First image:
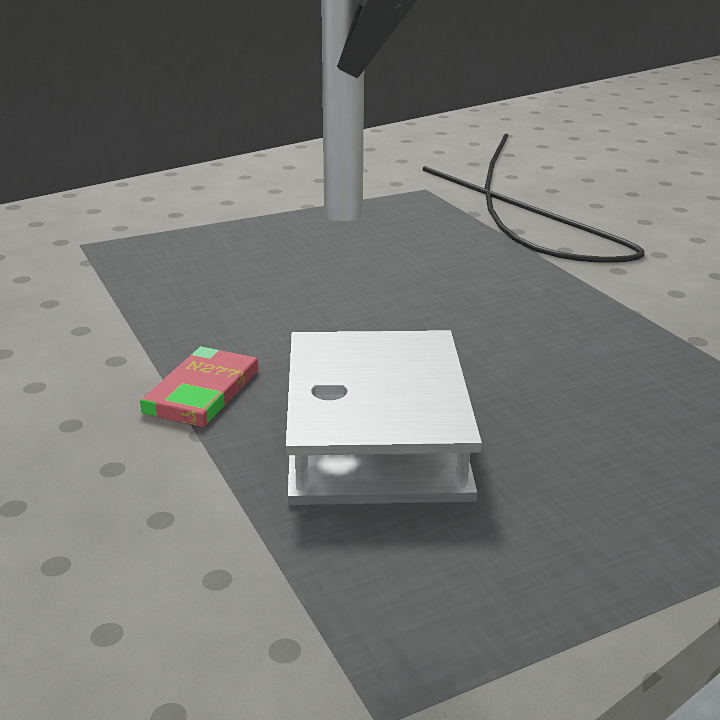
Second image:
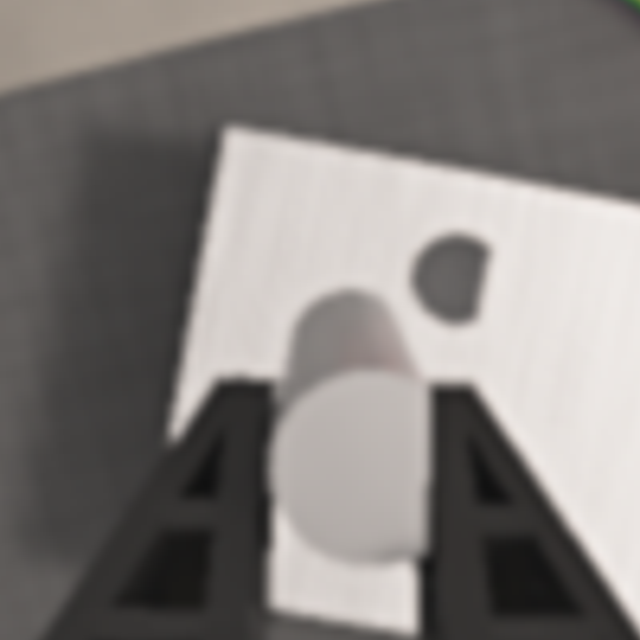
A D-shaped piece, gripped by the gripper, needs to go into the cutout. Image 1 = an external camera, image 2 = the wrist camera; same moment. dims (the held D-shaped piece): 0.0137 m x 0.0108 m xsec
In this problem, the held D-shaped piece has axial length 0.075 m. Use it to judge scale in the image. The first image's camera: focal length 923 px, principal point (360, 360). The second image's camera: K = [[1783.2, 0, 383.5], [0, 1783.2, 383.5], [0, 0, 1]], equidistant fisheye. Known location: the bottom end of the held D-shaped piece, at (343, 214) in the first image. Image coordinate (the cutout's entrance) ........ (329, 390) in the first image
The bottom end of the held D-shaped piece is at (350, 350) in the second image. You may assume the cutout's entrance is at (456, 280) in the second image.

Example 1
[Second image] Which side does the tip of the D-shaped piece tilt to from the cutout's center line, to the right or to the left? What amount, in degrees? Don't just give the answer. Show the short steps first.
Tip at (350, 350)
50 mm back along its center line: (361, 416)
If it were straight, that would be at (361, 416)
The difference has a component of 0.0 px to the right
At about 12.12 px/mm, that's 0.0 / 12.12 = 0.0 mm
Its back end leans asin(0.0 / 50) = 0° that way
So: 0°
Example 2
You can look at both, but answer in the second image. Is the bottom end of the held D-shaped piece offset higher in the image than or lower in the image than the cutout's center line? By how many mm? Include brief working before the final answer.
Tip at (350, 350), cutout at (456, 280)
Gap along the axis ≈ 83.3 mm
Pushed straight in, it lands at (340, 292)
Its miss has a component of 12.4 px toward the bottom of the picture
Scale that way ≈ 6.36 px/mm
Offset = 12.4 / 6.36 = 1.9 mm
So: 1.9 mm lower
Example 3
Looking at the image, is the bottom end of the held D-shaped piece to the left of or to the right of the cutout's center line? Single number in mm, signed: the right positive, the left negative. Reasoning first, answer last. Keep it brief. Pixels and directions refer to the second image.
Tip at (350, 350), cutout at (456, 280)
Gap along the axis ≈ 83.3 mm
Pushed straight in, it lands at (340, 292)
Its miss has a component of 116.3 px to the left
Scale that way ≈ 6.37 px/mm
Offset = 116.3 / 6.37 = 18.3 mm
So: -18.3
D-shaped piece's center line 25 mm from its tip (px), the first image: (343, 144)
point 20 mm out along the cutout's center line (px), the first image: (329, 348)
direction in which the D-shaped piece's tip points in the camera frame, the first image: [-0.01, 0.87, 0.49]
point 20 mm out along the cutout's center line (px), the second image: (467, 289)
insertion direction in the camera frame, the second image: [-0.04, -0.13, 0.99]
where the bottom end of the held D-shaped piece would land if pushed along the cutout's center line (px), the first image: (343, 413)
